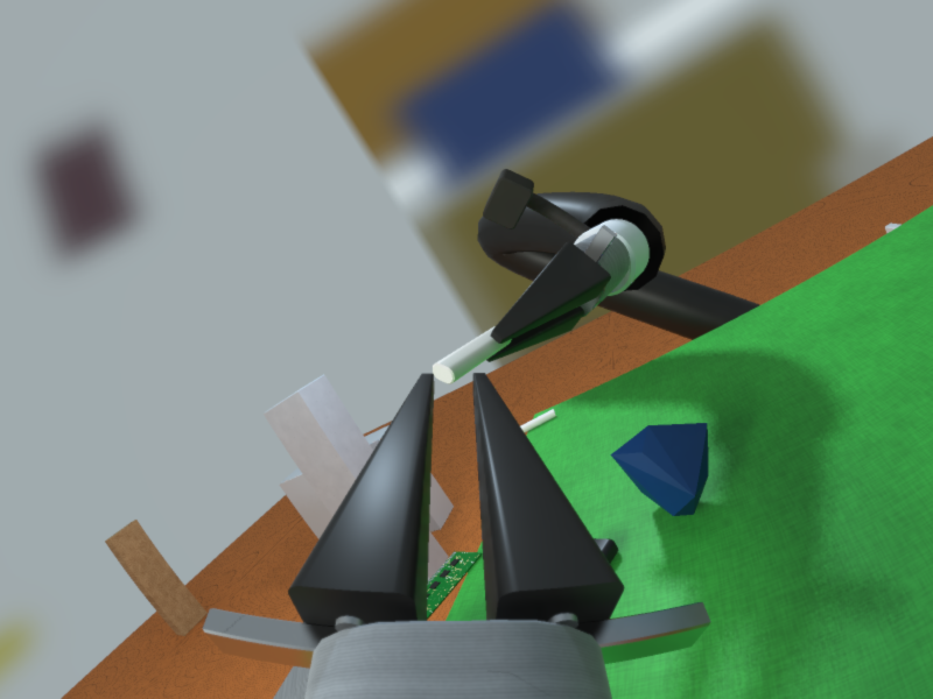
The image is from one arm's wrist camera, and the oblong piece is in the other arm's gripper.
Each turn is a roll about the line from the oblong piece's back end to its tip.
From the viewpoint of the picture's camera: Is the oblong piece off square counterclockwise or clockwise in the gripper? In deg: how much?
counterclockwise, 26°
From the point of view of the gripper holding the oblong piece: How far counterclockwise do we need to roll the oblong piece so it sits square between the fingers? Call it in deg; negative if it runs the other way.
+26
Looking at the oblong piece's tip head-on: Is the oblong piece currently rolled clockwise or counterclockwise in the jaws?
counterclockwise
